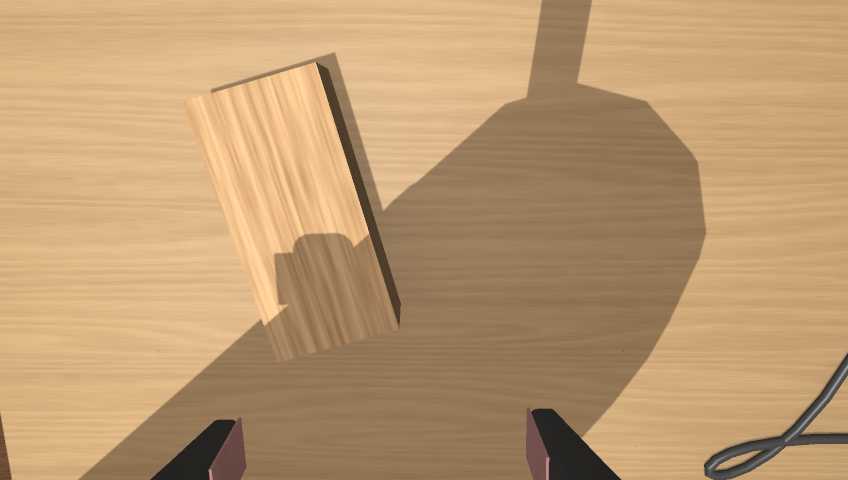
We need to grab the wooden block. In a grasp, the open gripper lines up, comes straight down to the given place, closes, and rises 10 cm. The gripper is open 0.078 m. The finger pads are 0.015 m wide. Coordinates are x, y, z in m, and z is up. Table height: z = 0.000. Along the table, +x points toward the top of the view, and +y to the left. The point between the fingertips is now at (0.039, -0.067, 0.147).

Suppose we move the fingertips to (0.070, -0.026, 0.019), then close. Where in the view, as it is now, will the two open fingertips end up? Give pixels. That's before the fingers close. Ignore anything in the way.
(231, 234) and (392, 229)

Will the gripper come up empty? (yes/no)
no
